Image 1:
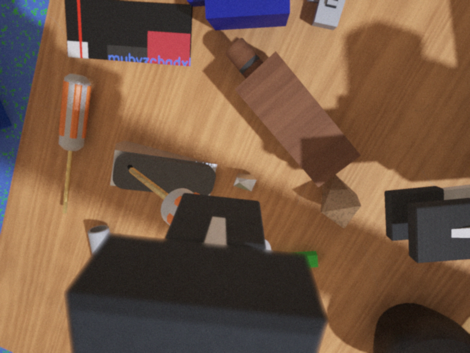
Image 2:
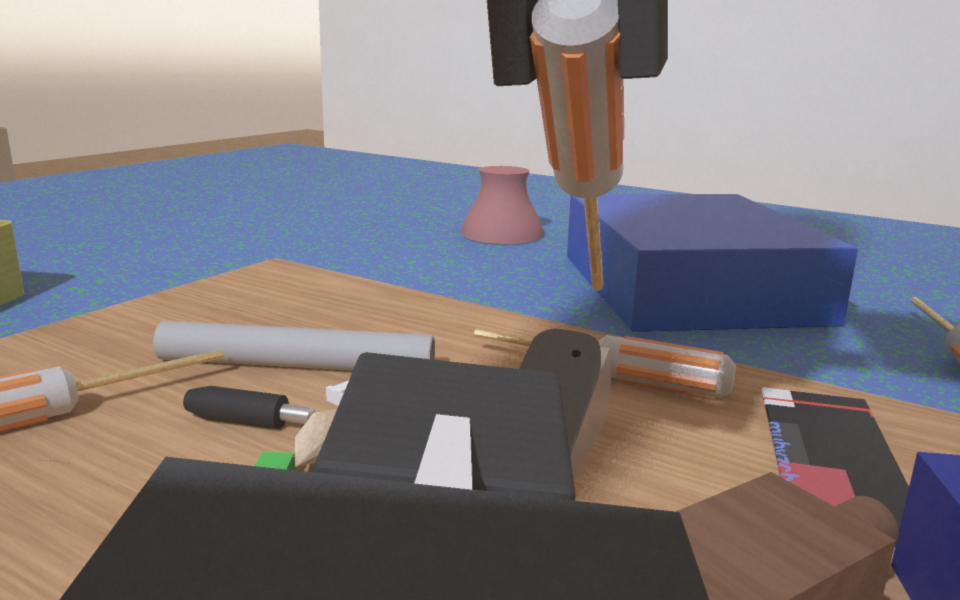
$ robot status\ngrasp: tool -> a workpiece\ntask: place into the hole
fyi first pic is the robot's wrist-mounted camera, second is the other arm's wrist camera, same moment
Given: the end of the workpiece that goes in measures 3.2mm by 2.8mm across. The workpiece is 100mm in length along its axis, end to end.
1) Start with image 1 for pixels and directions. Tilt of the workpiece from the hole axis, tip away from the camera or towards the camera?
away
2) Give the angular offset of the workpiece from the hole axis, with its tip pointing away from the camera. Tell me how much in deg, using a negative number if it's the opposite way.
2
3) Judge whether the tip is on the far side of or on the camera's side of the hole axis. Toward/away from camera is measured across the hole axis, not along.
camera's side
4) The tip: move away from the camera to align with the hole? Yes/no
yes
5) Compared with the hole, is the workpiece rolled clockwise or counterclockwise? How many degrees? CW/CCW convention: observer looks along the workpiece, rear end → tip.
Hard to tell from this view: somewhere between 8° clockwise and 23° counterclockwise. A closer look or another angle would help.
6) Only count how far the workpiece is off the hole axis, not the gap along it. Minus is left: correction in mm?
-0.8 mm
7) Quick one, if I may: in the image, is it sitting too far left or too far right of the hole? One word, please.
right
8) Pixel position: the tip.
(131, 170)
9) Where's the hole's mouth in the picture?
(130, 167)
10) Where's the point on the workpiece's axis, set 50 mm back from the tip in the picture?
(175, 204)
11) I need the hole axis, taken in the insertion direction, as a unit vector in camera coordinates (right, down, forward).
[-0.30, -0.34, 0.89]
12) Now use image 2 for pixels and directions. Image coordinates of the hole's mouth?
(575, 353)
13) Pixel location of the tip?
(597, 286)
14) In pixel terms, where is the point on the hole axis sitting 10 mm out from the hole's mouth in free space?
(573, 330)
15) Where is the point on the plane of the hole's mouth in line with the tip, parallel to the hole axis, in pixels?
(601, 356)
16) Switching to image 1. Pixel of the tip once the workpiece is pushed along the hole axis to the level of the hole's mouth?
(131, 154)
